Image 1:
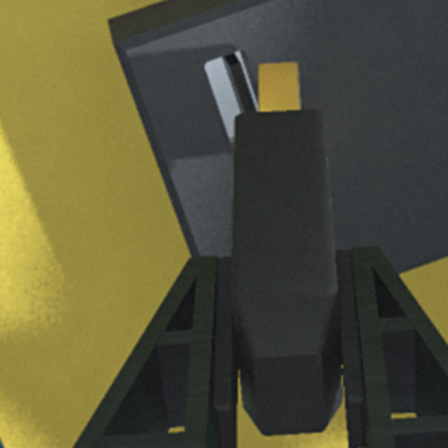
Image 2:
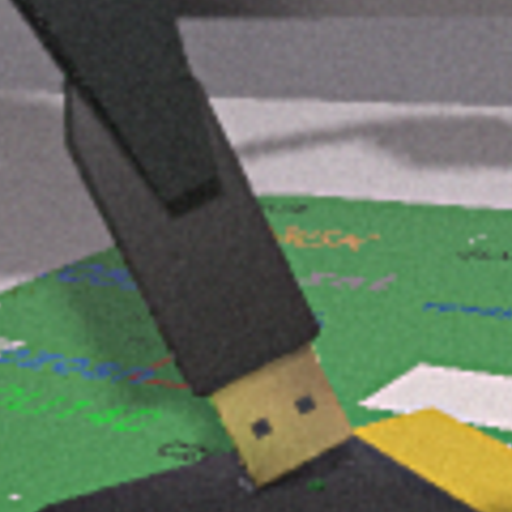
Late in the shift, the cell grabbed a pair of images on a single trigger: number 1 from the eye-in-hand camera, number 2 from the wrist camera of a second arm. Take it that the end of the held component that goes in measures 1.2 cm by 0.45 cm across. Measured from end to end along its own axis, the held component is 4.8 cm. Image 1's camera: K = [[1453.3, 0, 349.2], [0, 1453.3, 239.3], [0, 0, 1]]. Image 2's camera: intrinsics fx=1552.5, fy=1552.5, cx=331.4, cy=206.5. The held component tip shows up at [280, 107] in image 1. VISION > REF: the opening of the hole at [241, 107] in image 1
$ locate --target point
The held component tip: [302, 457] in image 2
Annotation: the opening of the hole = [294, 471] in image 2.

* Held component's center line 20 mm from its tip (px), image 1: [284, 211]
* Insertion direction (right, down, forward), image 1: [-0.19, -0.31, 0.93]
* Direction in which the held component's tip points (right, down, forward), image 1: [-0.06, -0.60, 0.80]
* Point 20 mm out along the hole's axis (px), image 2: [276, 300]
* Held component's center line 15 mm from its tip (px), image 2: [241, 336]
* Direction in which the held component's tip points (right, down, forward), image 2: [0.43, 0.89, 0.16]
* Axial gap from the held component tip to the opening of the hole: 0.3 cm
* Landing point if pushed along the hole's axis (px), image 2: [305, 485]
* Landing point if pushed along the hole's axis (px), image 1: [276, 101]
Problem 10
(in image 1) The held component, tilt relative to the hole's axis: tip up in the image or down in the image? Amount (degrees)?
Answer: 19° up
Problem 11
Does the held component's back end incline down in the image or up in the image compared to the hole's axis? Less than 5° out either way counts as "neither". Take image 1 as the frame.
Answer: Down
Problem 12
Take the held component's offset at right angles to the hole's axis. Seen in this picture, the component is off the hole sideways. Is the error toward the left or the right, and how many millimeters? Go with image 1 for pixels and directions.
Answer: Toward the right, 4 mm
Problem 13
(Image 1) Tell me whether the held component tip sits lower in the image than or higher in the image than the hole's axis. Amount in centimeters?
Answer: 0.0 cm
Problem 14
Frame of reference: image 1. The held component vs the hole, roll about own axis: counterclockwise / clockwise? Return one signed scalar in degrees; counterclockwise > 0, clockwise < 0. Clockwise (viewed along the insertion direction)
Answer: -13
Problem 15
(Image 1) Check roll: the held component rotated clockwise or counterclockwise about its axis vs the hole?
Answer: Clockwise
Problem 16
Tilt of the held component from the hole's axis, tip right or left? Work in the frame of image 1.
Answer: Right
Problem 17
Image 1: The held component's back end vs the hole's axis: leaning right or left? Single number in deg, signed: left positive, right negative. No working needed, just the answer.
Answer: 7
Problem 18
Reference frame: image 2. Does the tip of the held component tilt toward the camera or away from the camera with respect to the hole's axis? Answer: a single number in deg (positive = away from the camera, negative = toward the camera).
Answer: -5
